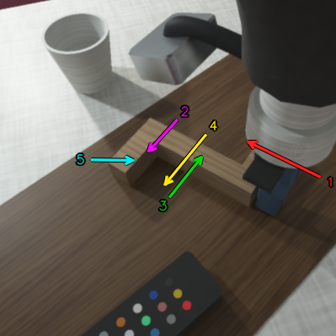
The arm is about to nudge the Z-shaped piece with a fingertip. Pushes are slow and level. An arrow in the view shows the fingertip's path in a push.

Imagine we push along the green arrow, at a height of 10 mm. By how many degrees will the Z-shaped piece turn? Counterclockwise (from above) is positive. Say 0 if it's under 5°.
0
